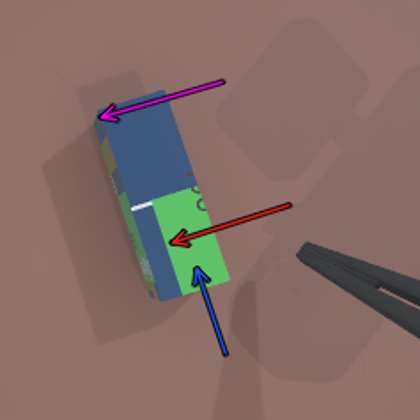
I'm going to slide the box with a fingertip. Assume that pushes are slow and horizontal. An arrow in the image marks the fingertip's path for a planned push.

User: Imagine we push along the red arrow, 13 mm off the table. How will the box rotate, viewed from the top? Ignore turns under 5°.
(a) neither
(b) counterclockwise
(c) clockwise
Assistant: c
